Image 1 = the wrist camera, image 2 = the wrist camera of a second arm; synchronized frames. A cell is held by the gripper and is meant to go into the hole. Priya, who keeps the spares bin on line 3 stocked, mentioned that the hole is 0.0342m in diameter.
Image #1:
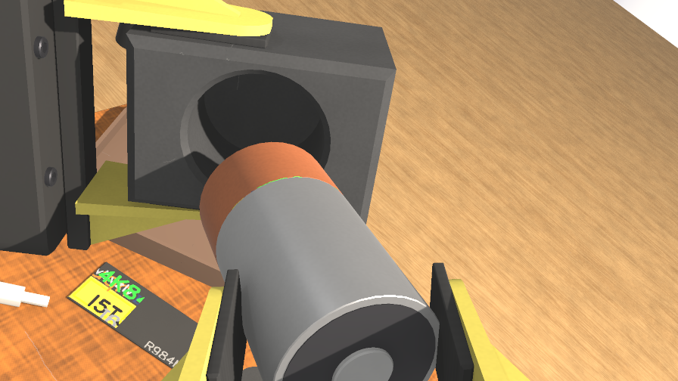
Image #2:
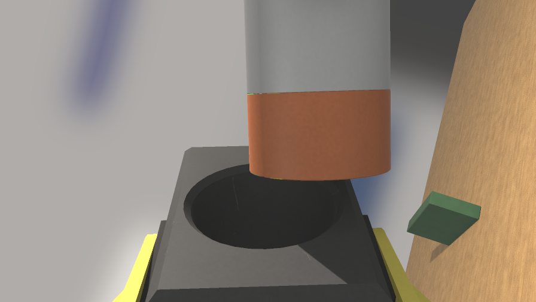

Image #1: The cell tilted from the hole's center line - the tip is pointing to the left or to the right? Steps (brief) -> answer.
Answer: Tip at (264, 200)
50 mm back along its center line: (338, 330)
If it were straight, that would be at (245, 335)
The difference has a component of 91.7 px to the right
At about 5.33 px/mm, that's 91.7 / 5.33 = 17.2 mm
Its rear end leans asin(17.2 / 50) = 20° that way, so its tip points to the left
=> left
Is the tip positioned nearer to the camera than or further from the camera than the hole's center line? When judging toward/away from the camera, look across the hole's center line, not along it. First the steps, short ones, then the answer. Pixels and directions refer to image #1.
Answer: Image #1: tip at (264, 200), hole at (255, 141)
Image #2: tip at (319, 169), hole at (263, 199)
Let g be the gap along the axis, d the offset away from image #1's camera, and s the offset to the right in image #1
s ≈ 4.6 mm
In image #1 it looks 14.1 mm out along the axis: 0.42 g + 0.91 d - 0.03 s = 14.1
In image #2 it looks 6.8 mm out along the axis: 0.85 g - 0.03 d + 0.53 s = 6.8
Solving: g = 5.6 mm, d = 13.1 mm
=> further
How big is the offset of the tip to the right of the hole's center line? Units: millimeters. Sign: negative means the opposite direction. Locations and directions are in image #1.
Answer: 4.6
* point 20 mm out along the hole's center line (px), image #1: (248, 179)
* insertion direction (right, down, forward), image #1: [-0.03, -0.48, 0.88]
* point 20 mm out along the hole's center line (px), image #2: (262, 121)
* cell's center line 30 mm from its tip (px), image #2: (316, 40)
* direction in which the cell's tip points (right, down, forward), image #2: [0.03, 0.99, 0.11]
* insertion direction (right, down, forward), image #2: [0.01, 0.90, 0.44]
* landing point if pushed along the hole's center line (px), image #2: (318, 190)
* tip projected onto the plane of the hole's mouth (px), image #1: (266, 190)
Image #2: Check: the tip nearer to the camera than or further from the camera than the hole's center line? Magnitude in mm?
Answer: further, 4.8 mm
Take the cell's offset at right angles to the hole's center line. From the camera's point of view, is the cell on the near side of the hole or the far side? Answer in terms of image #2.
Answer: The far side.
